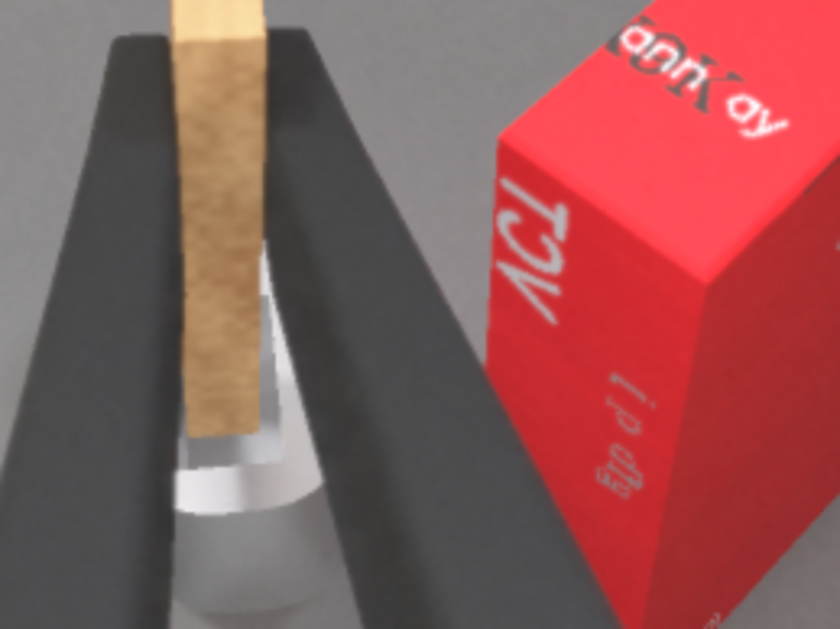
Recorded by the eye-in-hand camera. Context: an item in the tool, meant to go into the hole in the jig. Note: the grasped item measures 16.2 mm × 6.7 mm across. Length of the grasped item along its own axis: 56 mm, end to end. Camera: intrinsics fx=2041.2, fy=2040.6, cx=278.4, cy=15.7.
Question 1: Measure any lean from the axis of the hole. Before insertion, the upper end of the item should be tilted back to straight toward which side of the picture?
Left
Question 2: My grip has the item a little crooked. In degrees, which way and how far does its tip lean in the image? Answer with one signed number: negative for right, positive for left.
4°
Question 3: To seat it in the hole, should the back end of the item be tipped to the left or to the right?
left
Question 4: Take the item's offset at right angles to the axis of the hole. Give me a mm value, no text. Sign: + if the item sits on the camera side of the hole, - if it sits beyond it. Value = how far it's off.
5.4
